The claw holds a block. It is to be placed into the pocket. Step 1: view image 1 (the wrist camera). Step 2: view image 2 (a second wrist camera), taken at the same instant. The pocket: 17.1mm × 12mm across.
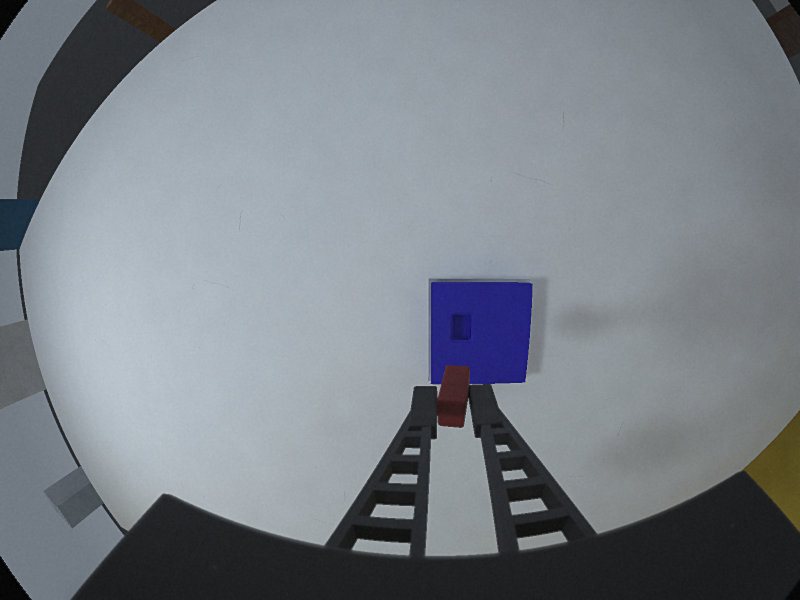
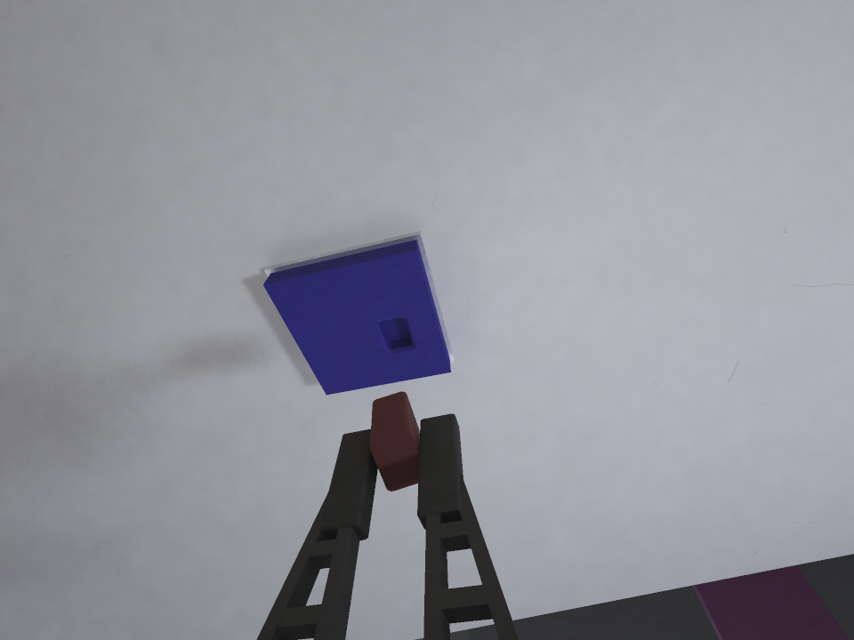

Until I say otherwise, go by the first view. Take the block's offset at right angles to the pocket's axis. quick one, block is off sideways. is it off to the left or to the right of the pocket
to the left
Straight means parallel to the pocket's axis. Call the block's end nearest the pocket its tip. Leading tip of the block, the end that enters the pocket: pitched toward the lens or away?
Toward the lens
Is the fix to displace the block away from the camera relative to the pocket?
No
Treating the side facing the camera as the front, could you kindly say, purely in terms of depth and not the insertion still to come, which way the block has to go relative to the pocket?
Toward the front
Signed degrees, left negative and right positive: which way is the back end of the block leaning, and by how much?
-14°
